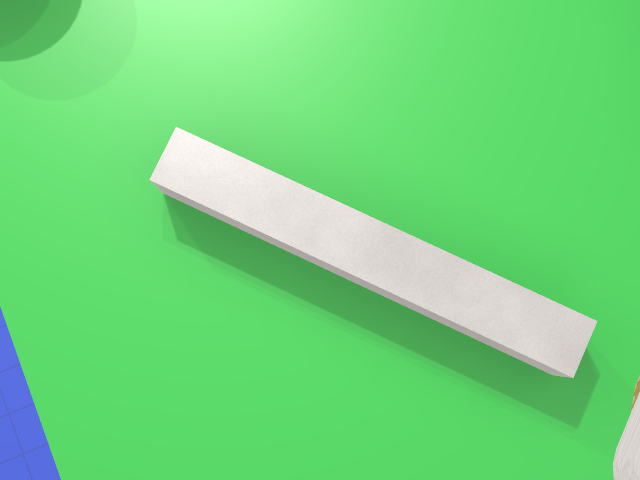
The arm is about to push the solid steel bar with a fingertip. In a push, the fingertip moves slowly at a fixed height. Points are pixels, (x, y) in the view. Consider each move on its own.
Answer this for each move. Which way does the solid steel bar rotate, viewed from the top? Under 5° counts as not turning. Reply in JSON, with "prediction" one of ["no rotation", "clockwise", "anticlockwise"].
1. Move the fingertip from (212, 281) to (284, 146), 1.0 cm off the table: {"prediction": "clockwise"}
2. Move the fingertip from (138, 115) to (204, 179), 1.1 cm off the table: {"prediction": "no rotation"}
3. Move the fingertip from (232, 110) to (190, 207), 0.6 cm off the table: {"prediction": "anticlockwise"}
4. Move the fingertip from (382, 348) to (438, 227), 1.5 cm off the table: {"prediction": "anticlockwise"}
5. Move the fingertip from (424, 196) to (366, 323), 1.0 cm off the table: {"prediction": "clockwise"}
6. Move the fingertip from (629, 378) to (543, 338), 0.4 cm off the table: {"prediction": "no rotation"}
